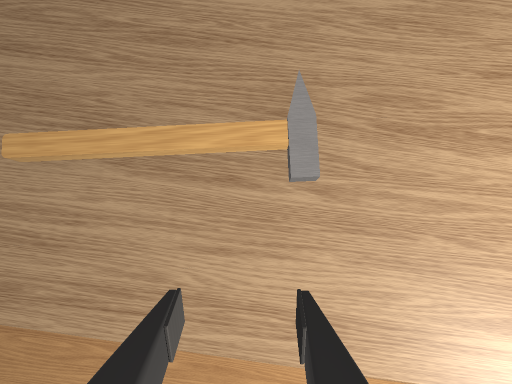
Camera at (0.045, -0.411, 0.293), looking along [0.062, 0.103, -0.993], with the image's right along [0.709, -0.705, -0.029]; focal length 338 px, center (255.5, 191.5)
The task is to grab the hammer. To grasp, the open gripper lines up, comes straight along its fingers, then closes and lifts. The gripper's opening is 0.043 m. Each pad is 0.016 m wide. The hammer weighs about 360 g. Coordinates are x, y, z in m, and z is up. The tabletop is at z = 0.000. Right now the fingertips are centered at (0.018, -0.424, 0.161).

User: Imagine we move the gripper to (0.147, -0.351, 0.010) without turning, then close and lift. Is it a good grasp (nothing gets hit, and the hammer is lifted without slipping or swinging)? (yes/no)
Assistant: yes

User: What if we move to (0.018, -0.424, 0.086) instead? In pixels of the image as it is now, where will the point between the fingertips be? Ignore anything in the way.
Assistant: (249, 278)

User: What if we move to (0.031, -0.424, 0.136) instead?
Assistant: (264, 272)

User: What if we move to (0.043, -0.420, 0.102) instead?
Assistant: (275, 244)
